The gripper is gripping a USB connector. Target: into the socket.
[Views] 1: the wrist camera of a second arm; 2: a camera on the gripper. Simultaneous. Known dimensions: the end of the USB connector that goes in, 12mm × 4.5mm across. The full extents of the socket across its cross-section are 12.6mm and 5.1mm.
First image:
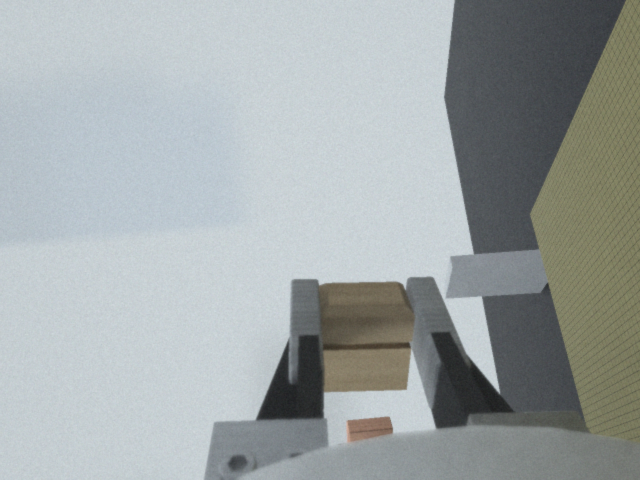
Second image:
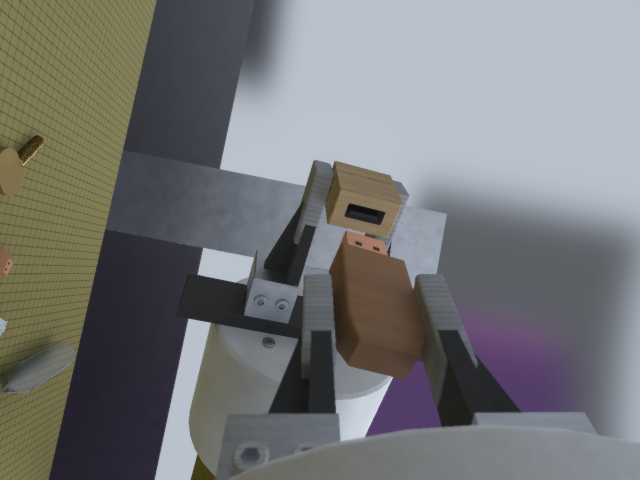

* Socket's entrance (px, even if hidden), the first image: [360, 373]
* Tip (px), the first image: [369, 424]
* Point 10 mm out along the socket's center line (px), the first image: [358, 402]
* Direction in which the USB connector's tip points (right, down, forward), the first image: [-0.04, -0.90, -0.44]
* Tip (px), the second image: [362, 242]
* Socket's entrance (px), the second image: [364, 214]
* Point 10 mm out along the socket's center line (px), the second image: [369, 230]
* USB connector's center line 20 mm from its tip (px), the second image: [369, 283]
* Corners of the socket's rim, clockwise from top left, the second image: [348, 202], [386, 212], [380, 225], [343, 216]
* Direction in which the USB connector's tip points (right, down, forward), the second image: [-0.01, -0.52, 0.85]
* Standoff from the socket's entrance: 18 mm
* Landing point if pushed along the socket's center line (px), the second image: [355, 212]
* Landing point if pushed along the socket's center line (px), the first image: [373, 373]

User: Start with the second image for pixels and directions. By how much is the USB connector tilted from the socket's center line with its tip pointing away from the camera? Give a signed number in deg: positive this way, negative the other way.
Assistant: 1

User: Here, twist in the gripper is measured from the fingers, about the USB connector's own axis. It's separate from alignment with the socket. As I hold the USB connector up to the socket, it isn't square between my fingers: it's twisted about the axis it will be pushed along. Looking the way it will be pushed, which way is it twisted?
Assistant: Clockwise

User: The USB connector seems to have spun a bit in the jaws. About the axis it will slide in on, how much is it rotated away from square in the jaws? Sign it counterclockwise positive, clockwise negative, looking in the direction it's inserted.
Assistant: -19°

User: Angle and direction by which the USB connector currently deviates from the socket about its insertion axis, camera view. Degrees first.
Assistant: 2° clockwise

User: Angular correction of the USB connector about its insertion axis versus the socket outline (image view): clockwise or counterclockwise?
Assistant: counterclockwise

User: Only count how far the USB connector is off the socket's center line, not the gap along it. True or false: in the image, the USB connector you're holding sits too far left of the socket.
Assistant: True

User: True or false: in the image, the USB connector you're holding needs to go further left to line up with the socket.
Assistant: False

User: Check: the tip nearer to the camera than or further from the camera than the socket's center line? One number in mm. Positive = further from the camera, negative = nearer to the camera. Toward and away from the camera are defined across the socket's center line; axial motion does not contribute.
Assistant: -2

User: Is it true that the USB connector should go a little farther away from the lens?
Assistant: Yes

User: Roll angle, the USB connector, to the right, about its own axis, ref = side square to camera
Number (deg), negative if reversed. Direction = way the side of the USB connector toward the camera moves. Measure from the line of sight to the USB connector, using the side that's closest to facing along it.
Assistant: 30
